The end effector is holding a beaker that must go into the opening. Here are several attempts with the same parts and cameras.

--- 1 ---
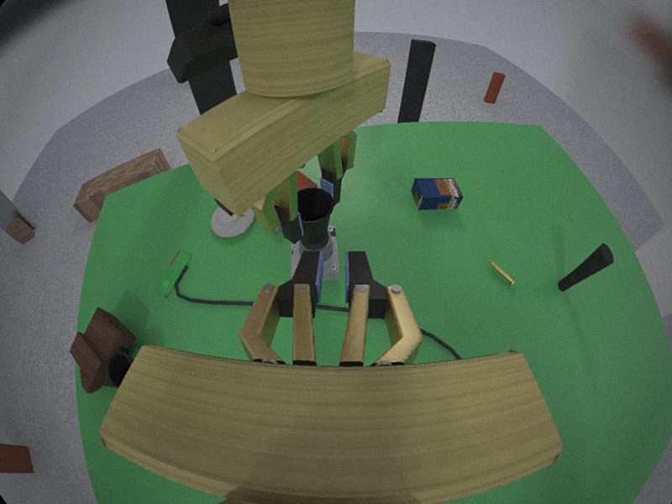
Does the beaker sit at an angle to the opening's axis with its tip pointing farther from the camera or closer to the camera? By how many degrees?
0.0°
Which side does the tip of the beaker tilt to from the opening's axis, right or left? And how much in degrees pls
0.0°
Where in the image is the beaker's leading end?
(314, 233)
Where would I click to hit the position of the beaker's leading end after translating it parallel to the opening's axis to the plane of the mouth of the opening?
(314, 237)

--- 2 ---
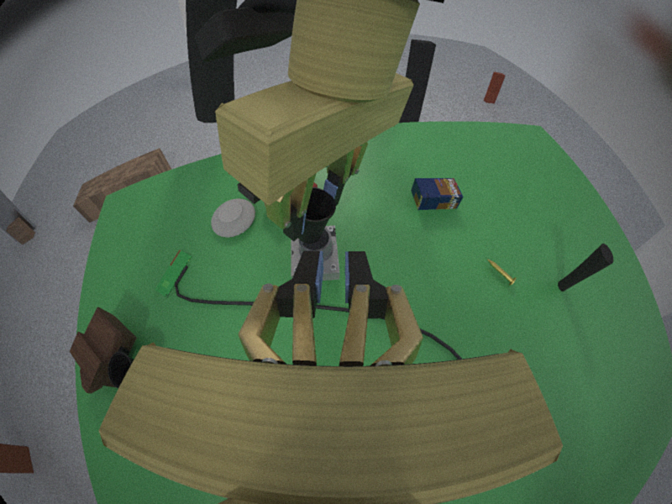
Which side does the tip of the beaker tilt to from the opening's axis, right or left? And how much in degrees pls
10.5° left
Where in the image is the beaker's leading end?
(308, 233)
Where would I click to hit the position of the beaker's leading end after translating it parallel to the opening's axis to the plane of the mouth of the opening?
(309, 236)

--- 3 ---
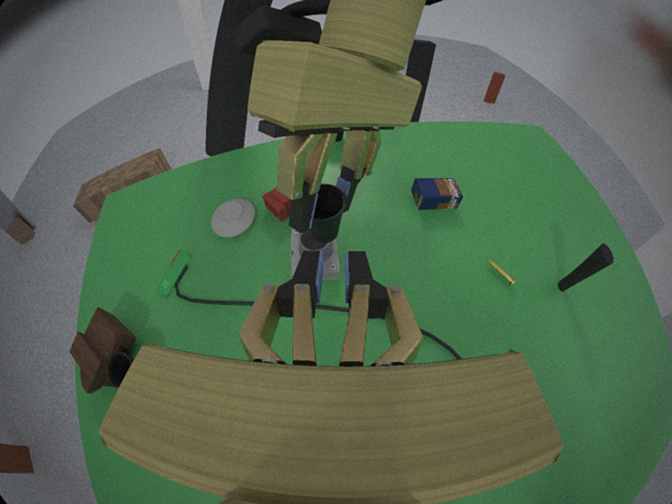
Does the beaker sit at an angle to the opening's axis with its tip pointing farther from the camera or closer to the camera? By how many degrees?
0.3° closer
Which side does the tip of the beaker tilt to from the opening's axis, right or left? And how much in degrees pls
0.9° right
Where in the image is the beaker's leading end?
(325, 231)
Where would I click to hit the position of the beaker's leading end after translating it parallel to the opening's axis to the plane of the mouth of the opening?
(325, 241)

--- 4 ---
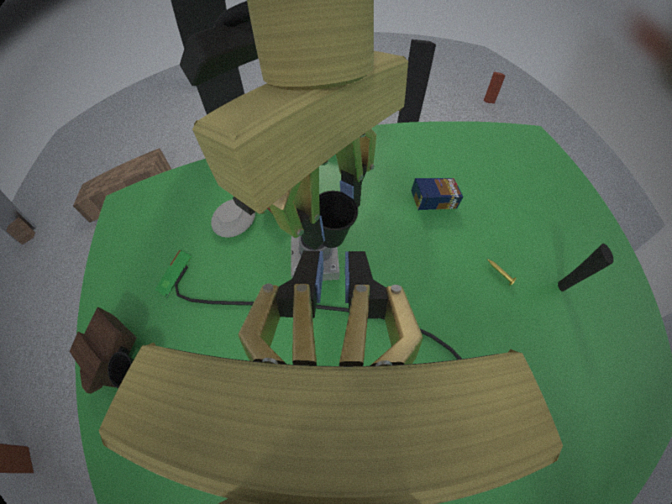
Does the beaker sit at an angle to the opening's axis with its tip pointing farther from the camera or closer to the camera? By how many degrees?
4.0° farther
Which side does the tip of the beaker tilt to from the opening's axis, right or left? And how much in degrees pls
3.2° left
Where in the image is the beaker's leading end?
(331, 236)
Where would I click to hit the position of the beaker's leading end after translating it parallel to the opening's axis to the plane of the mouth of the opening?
(331, 243)

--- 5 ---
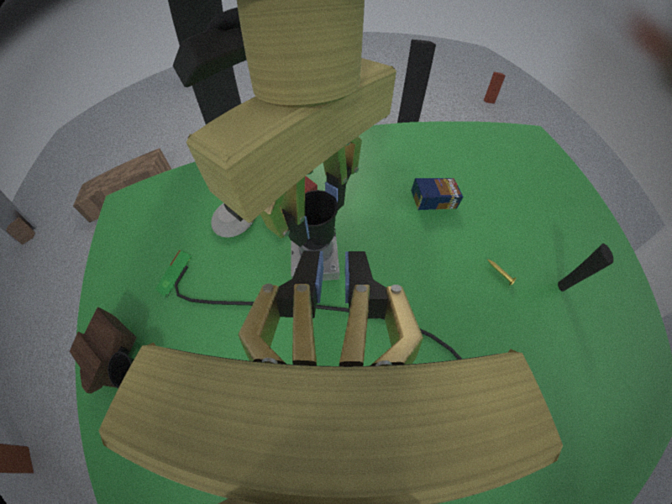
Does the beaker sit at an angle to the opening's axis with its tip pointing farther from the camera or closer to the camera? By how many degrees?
1.3° farther
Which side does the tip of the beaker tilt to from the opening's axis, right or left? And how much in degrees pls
4.9° right
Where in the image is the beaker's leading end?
(321, 234)
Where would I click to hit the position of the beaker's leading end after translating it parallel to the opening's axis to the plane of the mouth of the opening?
(322, 236)
